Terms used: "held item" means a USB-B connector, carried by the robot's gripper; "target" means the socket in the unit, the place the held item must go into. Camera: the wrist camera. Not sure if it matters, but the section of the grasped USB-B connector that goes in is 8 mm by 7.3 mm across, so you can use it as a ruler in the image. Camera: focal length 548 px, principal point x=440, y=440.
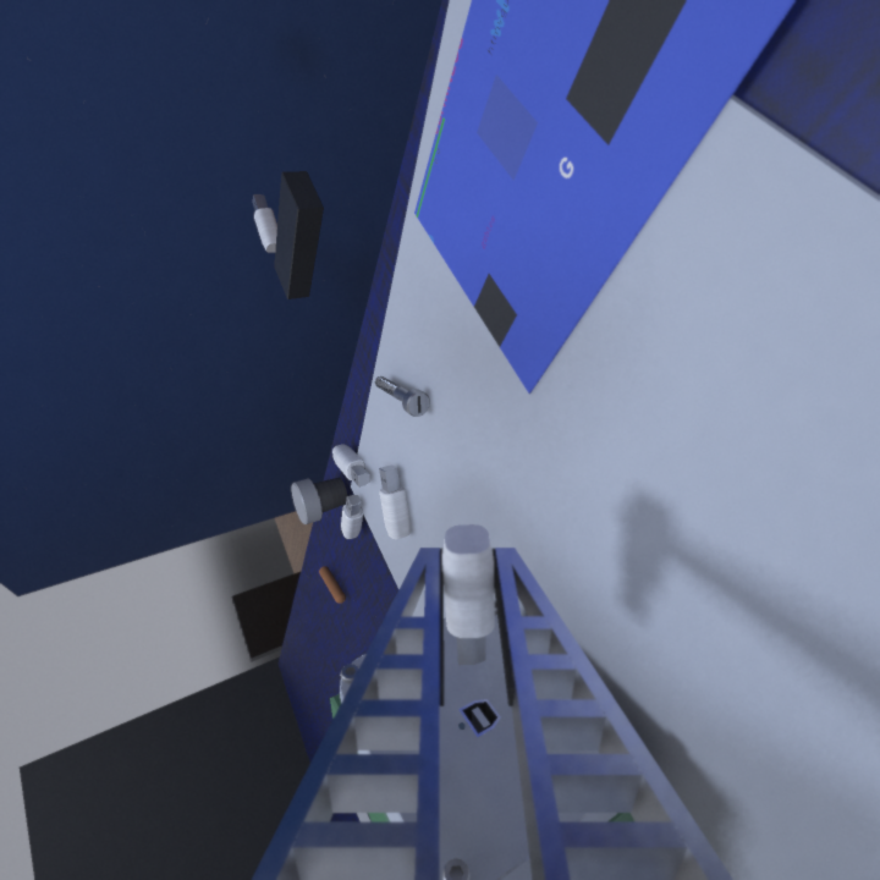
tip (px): x=471, y=653
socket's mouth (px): x=481, y=715
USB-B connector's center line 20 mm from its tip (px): x=469, y=596
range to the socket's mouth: 18.1 cm

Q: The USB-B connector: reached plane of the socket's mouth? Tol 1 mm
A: no
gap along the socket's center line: 29 mm
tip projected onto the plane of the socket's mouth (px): x=468, y=721
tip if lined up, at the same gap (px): x=485, y=646

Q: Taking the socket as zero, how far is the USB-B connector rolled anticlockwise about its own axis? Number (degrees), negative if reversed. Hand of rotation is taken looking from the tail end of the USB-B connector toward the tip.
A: -31

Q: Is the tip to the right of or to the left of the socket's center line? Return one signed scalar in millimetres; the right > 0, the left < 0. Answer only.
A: -4

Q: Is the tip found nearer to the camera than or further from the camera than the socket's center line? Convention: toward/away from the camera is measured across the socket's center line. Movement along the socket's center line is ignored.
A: nearer

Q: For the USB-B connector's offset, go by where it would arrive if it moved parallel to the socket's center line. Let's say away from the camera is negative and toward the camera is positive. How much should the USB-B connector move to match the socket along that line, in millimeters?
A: -2 mm
